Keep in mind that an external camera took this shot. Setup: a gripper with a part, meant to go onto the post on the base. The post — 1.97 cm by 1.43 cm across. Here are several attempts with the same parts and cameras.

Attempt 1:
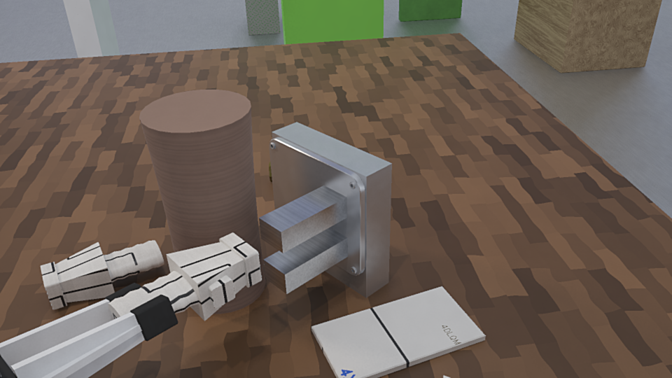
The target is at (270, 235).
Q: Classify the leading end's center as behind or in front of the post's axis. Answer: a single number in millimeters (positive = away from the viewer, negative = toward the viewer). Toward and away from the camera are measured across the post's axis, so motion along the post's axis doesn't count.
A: 3.4

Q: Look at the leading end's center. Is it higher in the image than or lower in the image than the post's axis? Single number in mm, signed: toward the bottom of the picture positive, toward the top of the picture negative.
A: 4.0

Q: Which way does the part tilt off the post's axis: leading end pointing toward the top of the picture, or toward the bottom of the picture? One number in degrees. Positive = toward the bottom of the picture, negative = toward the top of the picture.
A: 1.6

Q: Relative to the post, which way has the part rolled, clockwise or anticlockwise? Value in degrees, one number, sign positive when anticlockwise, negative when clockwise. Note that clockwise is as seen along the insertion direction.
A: 0.8

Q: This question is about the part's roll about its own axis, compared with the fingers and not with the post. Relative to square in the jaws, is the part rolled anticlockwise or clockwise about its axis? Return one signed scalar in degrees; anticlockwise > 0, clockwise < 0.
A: -19.6

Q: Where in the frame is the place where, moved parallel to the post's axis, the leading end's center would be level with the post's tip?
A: (271, 243)

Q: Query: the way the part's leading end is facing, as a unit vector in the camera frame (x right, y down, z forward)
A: [0.76, -0.36, 0.55]

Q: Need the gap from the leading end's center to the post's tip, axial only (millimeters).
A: 16.8 mm

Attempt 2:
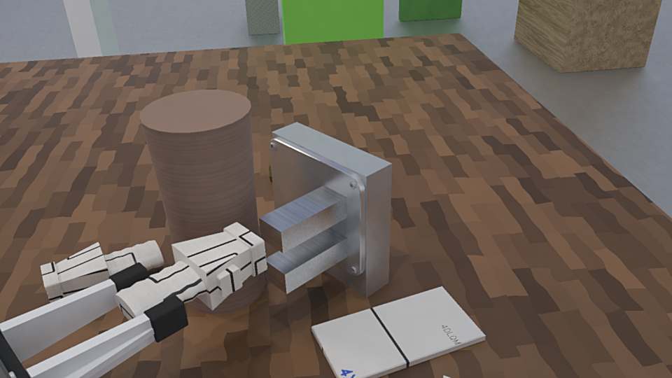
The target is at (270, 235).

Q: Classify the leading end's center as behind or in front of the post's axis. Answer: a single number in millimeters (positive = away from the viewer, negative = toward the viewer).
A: 0.0

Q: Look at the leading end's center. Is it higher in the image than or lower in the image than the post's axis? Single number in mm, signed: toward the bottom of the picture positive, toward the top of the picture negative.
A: 0.0

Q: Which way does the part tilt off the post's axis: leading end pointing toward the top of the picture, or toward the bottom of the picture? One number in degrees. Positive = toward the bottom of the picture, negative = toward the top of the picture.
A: 0.1

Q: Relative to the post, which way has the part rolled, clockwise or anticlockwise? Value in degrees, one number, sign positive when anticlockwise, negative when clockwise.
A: 0.0

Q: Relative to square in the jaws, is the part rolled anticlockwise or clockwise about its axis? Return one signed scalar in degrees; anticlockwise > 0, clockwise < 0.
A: 0.0

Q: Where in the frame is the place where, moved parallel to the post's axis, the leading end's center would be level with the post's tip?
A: (270, 235)

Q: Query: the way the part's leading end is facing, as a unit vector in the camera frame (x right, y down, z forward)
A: [0.73, -0.37, 0.58]

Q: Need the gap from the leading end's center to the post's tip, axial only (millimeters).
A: 13.1 mm

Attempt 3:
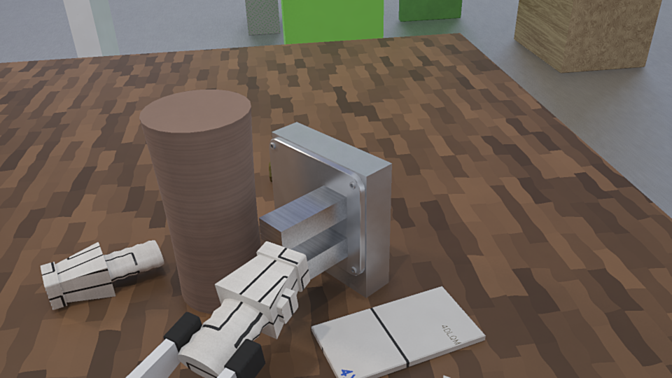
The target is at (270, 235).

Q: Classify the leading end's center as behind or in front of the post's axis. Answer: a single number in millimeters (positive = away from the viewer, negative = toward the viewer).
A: -16.1

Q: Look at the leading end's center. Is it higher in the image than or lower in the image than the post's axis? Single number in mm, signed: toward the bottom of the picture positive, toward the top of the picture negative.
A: 16.6

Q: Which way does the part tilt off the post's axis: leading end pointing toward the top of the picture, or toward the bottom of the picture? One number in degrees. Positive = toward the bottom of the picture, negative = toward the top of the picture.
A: -17.0

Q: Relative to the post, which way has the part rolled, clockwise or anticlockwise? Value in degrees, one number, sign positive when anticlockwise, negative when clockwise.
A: -1.6

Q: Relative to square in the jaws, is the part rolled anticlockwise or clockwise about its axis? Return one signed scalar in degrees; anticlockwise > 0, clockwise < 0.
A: 0.5

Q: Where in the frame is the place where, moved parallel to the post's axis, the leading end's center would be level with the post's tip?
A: (297, 255)

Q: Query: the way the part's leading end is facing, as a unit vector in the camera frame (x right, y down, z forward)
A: [0.49, -0.57, 0.65]

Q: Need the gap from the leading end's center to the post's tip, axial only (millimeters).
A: 6.7 mm

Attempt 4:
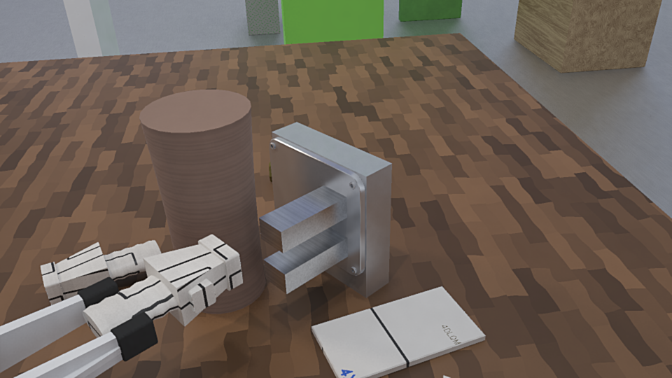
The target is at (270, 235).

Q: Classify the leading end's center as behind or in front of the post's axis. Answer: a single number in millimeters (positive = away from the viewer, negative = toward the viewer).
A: 0.0

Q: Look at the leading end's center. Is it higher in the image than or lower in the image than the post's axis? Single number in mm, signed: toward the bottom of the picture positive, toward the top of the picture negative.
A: 0.0

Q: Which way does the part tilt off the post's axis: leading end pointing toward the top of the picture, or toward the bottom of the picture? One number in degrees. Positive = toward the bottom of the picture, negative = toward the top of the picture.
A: 0.0

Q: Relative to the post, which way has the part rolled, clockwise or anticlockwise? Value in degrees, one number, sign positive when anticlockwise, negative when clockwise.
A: 0.0

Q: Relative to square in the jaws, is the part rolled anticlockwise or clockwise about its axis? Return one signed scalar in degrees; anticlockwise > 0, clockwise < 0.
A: 0.0

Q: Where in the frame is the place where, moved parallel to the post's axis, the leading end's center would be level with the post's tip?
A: (270, 235)

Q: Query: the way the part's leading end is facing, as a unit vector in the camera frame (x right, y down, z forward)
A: [0.73, -0.37, 0.58]

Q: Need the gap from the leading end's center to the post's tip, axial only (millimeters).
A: 28.9 mm

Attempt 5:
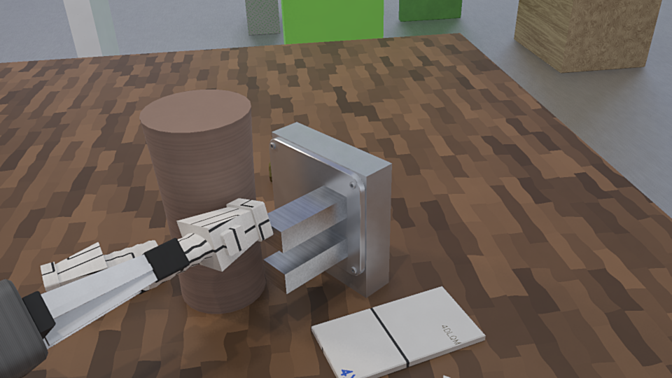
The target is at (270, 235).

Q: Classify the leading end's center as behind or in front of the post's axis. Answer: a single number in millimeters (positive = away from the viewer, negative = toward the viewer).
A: 1.1

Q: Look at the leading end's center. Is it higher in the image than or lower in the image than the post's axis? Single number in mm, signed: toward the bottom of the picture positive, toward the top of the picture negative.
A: -13.3

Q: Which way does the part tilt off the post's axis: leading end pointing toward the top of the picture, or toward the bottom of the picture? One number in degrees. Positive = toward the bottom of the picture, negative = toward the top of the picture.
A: -1.0

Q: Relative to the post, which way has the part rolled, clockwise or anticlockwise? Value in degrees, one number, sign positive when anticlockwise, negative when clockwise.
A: 17.5

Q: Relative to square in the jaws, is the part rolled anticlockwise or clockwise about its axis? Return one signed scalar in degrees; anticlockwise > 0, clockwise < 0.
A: -24.5

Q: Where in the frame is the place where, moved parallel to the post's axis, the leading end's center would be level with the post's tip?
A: (259, 214)

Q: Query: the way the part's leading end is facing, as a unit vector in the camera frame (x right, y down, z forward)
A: [0.70, -0.38, 0.60]

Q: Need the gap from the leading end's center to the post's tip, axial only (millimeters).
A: 2.3 mm

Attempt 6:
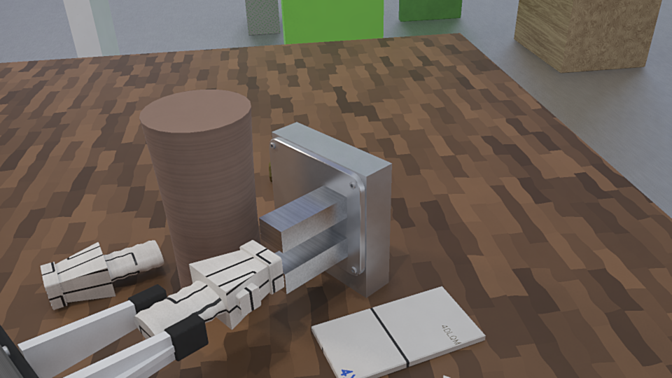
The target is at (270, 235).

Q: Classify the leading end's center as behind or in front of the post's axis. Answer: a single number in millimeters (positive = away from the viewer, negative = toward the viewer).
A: -2.4

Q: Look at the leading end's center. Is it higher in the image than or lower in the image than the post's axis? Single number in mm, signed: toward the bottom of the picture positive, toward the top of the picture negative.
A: 12.7

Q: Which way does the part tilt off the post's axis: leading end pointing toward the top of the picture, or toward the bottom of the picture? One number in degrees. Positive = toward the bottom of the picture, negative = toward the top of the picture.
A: -0.4

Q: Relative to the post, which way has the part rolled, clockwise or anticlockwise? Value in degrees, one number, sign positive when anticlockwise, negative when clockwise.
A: 1.2

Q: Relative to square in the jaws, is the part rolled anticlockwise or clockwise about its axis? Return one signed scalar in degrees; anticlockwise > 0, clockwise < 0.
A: -3.8

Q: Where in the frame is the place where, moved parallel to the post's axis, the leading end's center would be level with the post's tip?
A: (283, 254)

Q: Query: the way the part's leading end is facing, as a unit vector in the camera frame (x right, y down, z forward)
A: [0.71, -0.37, 0.59]

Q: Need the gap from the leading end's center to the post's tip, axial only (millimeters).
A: 10.5 mm

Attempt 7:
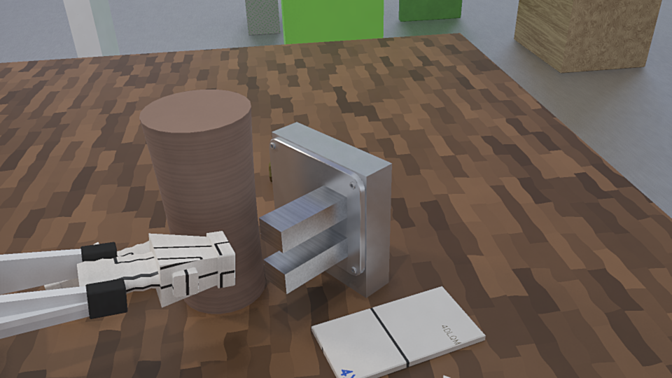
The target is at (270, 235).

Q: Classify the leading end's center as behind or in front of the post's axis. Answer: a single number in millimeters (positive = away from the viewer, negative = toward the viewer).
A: 0.0

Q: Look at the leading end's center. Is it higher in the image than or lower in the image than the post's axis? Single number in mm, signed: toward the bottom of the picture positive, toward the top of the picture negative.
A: 0.0

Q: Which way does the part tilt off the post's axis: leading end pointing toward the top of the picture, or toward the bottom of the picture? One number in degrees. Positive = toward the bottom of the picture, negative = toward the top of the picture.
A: 18.5

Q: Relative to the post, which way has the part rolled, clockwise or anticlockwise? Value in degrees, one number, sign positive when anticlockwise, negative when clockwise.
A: 1.8

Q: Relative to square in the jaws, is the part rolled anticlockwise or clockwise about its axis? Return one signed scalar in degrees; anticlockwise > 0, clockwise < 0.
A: 0.0

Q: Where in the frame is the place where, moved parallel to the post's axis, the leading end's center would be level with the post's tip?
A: (270, 235)

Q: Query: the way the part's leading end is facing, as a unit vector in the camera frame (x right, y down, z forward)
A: [0.91, -0.11, 0.41]

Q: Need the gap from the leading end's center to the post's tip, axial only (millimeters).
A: 28.2 mm
